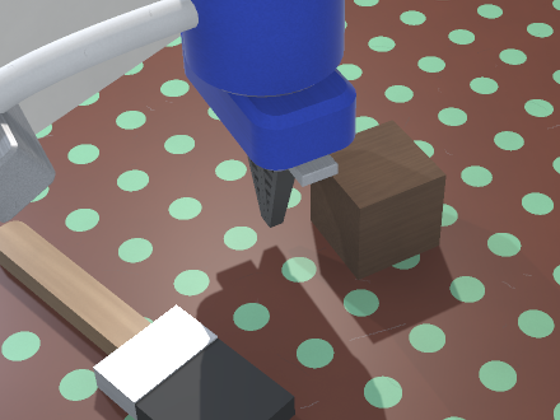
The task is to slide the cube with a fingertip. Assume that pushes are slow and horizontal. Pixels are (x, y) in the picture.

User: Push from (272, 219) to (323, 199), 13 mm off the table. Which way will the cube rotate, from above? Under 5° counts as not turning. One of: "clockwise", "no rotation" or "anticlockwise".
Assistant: clockwise
